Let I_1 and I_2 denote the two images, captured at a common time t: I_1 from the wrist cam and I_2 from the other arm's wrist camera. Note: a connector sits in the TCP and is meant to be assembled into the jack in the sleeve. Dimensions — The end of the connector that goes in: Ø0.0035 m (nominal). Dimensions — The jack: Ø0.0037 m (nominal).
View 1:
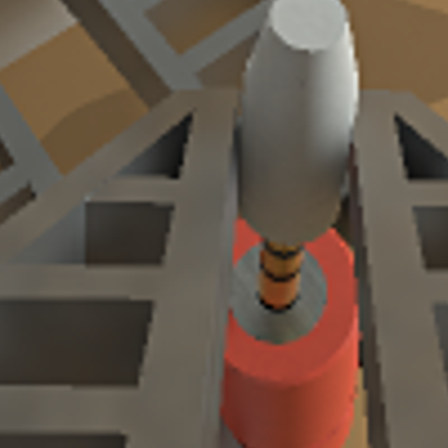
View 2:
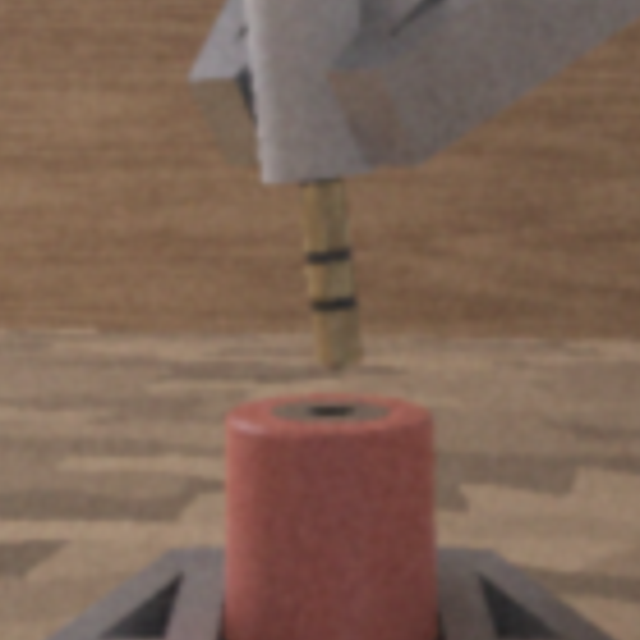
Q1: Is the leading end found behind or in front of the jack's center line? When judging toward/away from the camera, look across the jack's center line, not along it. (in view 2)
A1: behind
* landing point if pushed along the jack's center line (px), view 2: [340, 408]
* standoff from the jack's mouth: 3 mm
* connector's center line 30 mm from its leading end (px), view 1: [303, 65]
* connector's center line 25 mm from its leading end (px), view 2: [305, 32]
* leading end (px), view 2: [340, 366]
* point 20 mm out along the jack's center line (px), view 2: [330, 136]
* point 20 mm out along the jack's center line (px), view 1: [275, 173]
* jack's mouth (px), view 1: [277, 290]

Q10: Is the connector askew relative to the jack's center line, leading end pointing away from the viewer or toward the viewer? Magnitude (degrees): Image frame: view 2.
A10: away, 1 degree

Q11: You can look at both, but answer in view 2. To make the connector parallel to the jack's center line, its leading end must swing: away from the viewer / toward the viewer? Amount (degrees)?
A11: toward, 1 degree

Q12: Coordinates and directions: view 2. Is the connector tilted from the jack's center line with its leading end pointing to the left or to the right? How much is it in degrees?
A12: right, 6 degrees

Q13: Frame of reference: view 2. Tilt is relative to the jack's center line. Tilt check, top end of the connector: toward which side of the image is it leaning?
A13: Left
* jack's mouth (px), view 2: [330, 411]
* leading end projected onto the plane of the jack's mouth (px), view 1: [277, 305]
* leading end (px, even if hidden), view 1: [277, 289]

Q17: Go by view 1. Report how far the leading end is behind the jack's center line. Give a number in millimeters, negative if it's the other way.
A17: -1
